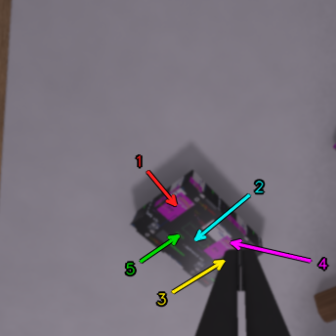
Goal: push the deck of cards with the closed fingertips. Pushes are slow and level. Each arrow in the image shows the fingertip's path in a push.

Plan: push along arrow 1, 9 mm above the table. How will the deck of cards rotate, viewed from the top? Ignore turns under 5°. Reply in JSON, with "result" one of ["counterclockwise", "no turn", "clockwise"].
{"result": "no turn"}
